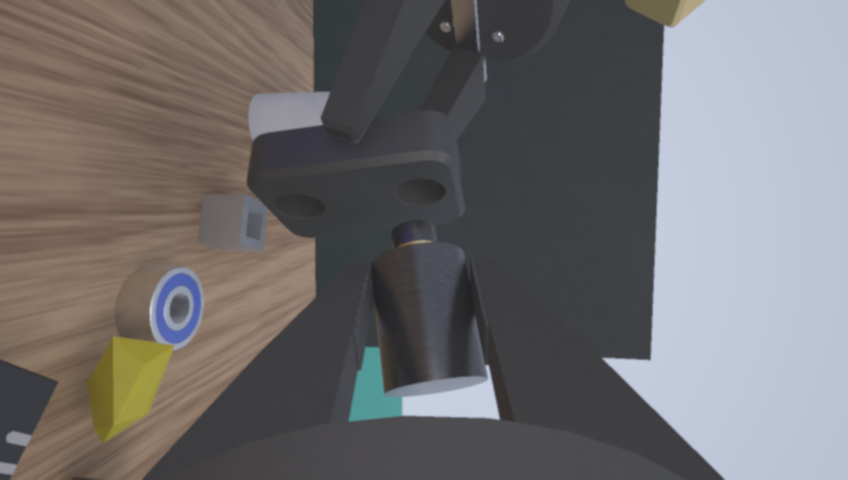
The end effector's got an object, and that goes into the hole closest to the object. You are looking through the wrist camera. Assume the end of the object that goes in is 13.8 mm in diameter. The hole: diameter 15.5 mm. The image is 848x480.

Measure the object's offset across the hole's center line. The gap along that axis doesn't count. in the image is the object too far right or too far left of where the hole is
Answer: too far left

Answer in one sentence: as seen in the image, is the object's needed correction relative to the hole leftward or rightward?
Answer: Its needed correction is rightward.

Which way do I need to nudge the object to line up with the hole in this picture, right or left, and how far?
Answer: Right, 2.6 mm

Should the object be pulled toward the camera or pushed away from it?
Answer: pulled

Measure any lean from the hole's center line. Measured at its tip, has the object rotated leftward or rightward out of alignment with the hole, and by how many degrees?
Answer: Leftward, 6°
